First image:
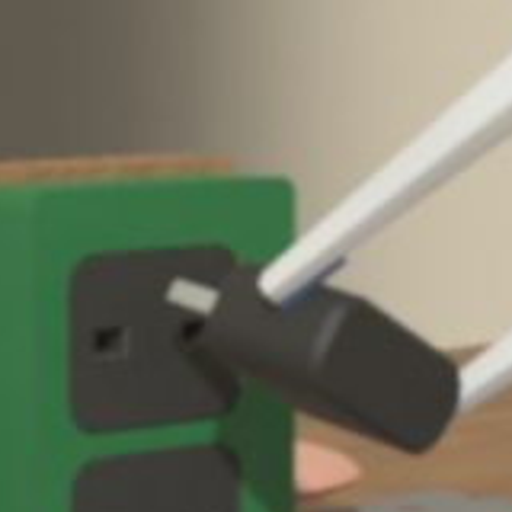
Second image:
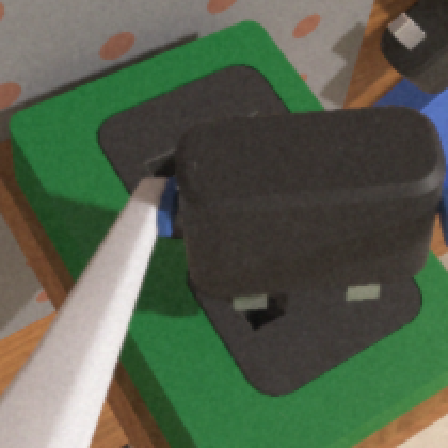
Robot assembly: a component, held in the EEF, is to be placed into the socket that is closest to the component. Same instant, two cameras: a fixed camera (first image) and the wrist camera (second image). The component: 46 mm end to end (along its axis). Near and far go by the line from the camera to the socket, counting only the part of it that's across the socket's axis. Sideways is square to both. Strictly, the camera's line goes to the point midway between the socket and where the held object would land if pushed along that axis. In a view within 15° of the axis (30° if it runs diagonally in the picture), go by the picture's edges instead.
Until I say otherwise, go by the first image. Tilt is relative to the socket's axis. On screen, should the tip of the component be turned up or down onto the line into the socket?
down

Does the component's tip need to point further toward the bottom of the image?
Yes

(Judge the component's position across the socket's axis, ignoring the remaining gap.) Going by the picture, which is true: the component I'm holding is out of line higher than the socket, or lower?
higher

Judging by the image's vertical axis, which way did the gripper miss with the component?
Up

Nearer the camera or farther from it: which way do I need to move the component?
Nearer the camera.

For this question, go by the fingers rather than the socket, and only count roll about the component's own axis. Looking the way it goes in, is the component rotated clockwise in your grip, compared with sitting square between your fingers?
No

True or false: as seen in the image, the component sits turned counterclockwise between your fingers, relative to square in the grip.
True

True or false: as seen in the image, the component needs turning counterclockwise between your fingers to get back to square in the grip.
False

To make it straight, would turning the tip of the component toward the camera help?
No

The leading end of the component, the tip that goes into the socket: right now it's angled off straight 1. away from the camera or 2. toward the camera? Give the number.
2

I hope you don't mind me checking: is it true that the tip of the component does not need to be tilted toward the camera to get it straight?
Yes

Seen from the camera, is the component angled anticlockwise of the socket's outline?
No

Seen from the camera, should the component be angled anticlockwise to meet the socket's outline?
Yes
